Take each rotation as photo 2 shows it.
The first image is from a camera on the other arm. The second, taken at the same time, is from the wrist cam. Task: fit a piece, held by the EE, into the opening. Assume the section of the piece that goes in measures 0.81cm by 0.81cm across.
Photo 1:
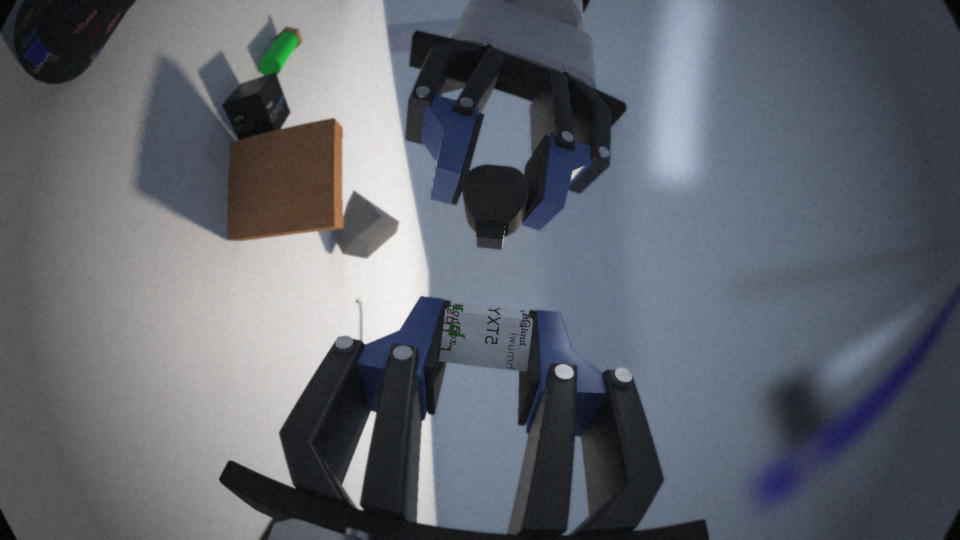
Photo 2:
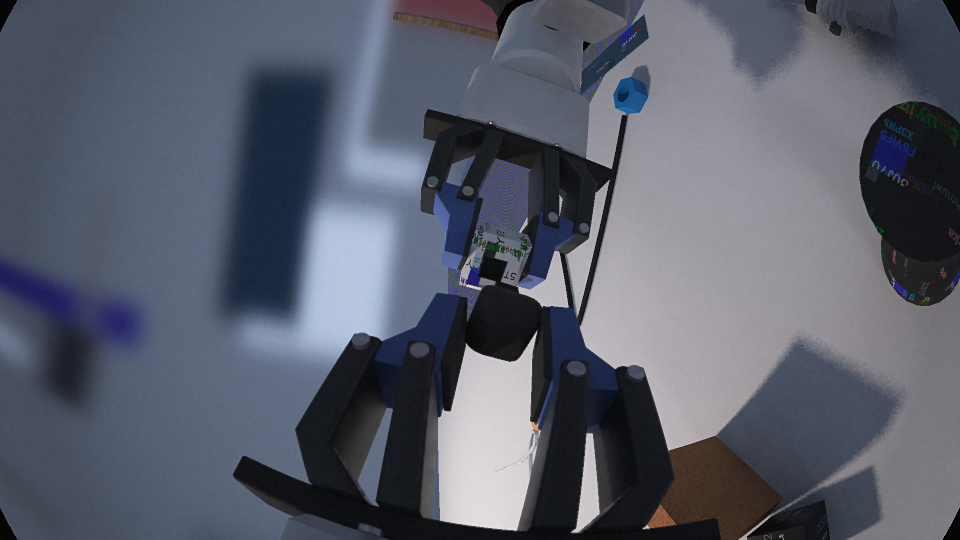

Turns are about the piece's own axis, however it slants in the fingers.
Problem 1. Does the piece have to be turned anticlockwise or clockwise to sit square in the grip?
Anticlockwise
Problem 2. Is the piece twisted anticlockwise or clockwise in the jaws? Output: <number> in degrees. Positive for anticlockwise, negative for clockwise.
-16
